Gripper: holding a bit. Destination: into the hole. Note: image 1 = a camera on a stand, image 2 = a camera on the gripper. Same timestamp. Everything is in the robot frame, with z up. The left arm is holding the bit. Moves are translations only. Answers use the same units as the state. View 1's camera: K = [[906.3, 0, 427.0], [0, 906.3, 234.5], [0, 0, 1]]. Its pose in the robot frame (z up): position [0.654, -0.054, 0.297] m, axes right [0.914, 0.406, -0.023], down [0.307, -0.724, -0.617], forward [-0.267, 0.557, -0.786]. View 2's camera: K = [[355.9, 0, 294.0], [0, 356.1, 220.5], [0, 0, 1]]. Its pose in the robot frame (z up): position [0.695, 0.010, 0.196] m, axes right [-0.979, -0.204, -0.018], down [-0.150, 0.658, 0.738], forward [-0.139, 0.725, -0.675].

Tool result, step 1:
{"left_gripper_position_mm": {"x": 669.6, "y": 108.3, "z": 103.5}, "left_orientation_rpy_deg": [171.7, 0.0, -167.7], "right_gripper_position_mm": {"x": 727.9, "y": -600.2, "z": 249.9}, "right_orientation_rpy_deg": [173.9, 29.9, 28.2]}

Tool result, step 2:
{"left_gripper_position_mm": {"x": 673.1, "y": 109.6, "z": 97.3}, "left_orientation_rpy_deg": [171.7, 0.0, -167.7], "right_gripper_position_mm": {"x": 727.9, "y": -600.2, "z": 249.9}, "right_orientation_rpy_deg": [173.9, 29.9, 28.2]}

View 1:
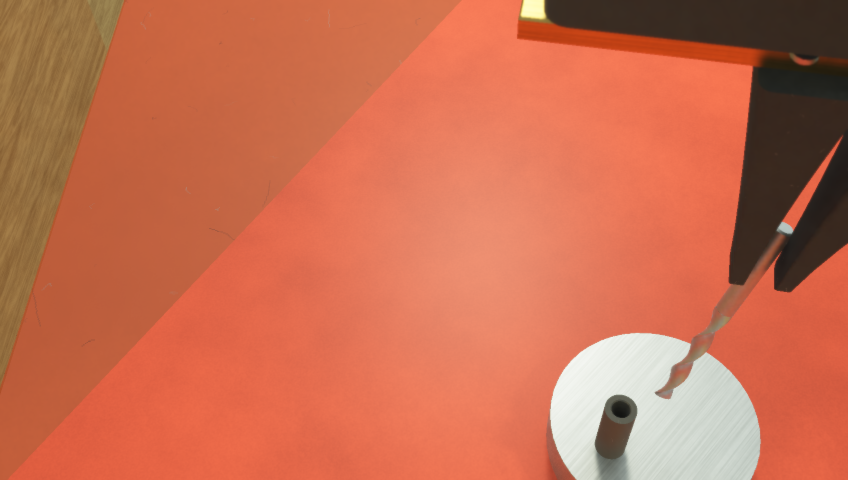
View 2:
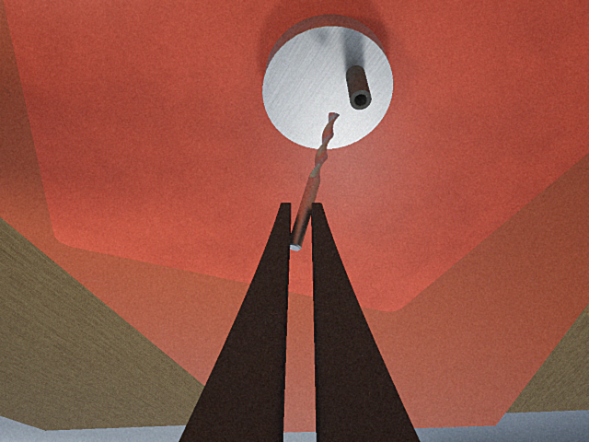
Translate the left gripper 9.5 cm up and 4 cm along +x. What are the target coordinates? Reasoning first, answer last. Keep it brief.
Now at {"x": 673.1, "y": 109.6, "z": 97.3}
Move by {"x": 40.0, "y": 0.0, "z": 95.0}
x: 673.1 + 40.0 = 713.1
y: 109.6 + 0.0 = 109.6
z: 97.3 + 95.0 = 192.3
Answer: {"x": 713.1, "y": 109.6, "z": 192.3}

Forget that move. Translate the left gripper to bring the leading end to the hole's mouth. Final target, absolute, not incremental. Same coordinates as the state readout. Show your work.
Now at {"x": 673.1, "y": 109.6, "z": 97.3}
Move by {"x": -10.5, "y": -8.5, "z": -2.1}
x: 673.1 - 10.5 = 662.6
y: 109.6 - 8.5 = 101.1
z: 97.3 - 2.1 = 95.2
Answer: {"x": 662.6, "y": 101.1, "z": 95.2}
